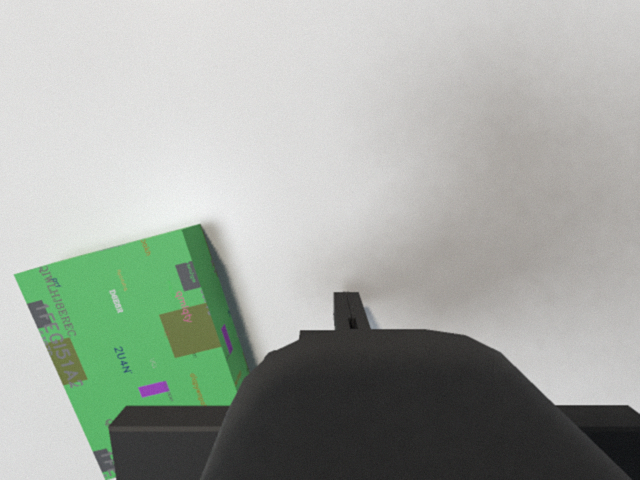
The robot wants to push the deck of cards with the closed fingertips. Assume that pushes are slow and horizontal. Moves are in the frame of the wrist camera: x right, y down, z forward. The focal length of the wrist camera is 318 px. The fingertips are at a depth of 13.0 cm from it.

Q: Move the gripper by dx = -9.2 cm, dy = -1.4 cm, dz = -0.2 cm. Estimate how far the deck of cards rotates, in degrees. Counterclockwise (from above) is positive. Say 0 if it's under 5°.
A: 37

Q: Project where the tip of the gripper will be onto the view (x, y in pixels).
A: [116, 269]

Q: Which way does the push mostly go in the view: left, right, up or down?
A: left

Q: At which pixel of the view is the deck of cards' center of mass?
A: [152, 352]

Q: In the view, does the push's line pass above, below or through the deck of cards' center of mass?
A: Above it
